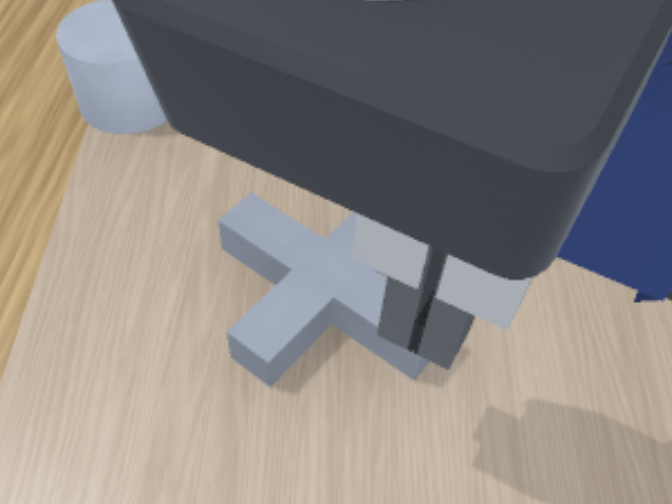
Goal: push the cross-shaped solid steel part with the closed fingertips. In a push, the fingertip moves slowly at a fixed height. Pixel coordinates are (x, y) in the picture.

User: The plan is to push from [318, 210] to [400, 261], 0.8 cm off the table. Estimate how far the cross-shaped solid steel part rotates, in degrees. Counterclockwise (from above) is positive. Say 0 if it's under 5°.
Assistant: -36
